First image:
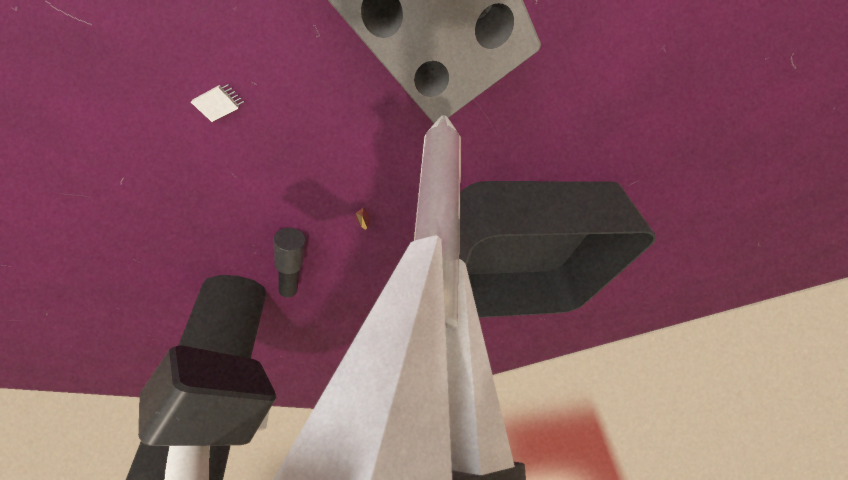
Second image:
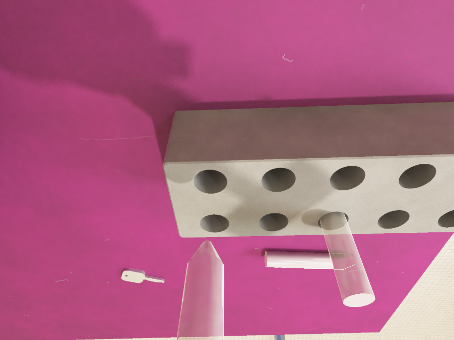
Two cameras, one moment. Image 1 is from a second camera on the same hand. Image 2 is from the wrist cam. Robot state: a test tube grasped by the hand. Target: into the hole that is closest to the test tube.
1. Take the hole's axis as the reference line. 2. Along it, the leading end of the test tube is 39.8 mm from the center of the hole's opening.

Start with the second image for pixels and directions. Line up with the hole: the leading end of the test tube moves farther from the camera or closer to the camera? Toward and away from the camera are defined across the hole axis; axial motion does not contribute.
Closer

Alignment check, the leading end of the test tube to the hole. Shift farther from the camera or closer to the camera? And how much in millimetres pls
Closer, 1.3 mm

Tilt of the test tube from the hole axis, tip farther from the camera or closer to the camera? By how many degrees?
Farther, 12°

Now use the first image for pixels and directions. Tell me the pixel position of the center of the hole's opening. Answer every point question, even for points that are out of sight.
[431, 79]

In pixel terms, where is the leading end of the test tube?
[443, 119]

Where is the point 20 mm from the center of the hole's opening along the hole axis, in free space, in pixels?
[436, 98]

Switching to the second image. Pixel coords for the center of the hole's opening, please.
[210, 182]

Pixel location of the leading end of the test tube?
[207, 243]

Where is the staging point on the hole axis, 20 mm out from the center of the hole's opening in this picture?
[209, 209]

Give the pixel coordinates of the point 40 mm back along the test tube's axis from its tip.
[201, 323]

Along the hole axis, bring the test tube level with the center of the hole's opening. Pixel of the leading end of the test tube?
[210, 183]

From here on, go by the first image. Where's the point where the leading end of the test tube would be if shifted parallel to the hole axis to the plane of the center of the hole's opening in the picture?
[433, 78]
